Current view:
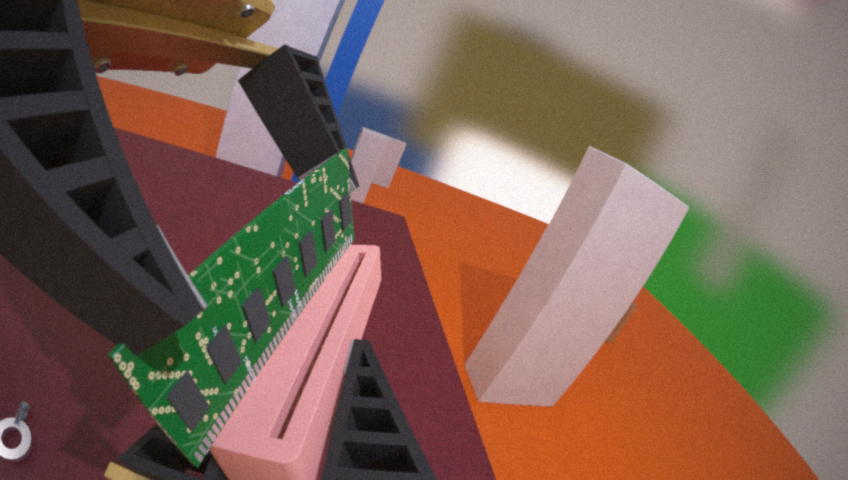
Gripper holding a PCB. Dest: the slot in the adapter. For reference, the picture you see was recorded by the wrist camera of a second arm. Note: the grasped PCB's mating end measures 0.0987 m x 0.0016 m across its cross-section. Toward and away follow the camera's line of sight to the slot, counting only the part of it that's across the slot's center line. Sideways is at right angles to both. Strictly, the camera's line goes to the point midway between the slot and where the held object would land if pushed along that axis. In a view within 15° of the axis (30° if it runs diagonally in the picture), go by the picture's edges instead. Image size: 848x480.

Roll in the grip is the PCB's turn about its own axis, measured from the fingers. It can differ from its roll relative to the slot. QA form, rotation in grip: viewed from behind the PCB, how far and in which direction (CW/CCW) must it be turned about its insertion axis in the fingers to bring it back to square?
7° CCW

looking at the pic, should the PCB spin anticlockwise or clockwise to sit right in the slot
anticlockwise

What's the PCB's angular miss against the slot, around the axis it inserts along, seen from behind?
9 degrees clockwise

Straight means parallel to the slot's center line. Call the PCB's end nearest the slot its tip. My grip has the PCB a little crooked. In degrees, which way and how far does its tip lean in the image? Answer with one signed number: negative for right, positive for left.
-2°

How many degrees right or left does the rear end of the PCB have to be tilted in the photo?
2° right.

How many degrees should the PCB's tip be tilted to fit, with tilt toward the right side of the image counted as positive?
-2°

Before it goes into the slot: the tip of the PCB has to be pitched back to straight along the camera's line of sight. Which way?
Toward the lens

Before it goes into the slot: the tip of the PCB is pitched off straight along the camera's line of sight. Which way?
Away from the lens

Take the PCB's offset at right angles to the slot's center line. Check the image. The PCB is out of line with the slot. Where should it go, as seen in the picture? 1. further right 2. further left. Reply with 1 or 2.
1

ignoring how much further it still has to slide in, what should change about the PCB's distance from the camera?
make it farther
